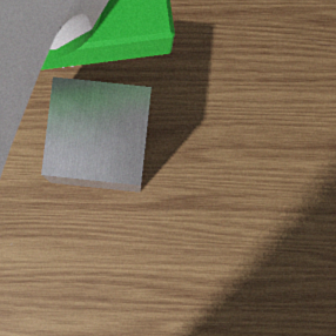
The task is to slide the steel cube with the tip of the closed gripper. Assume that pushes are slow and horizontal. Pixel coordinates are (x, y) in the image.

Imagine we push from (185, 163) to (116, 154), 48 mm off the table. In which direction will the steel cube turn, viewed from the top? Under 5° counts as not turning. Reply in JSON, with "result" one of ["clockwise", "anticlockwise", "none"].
{"result": "clockwise"}
